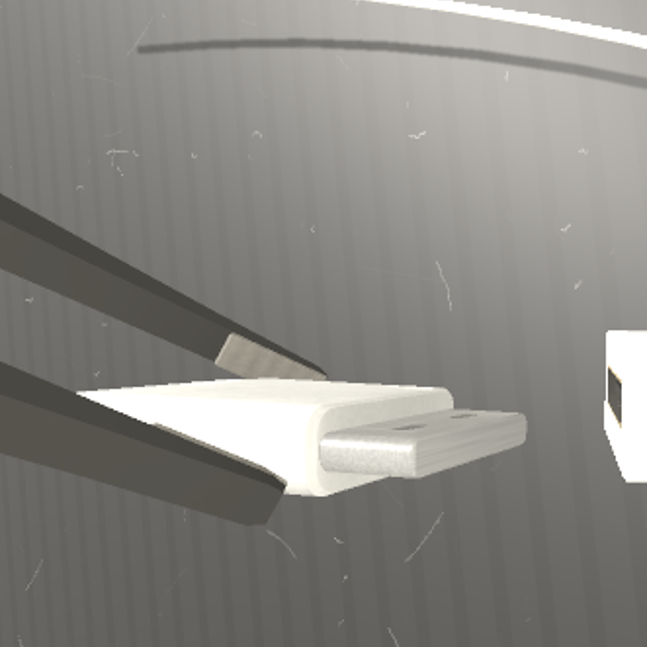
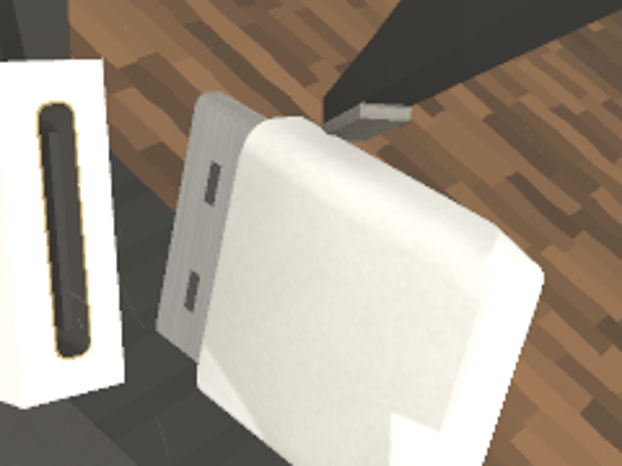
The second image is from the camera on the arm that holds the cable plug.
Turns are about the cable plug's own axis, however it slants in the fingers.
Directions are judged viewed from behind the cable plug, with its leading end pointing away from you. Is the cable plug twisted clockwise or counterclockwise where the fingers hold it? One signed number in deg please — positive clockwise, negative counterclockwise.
-13

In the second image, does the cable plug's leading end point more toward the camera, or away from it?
away

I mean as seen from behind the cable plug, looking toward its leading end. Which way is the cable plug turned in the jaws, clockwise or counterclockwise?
counterclockwise

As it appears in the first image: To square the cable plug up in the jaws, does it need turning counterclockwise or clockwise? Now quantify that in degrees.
counterclockwise, 13 degrees

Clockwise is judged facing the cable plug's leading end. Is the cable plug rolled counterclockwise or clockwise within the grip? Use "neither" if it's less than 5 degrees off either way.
clockwise
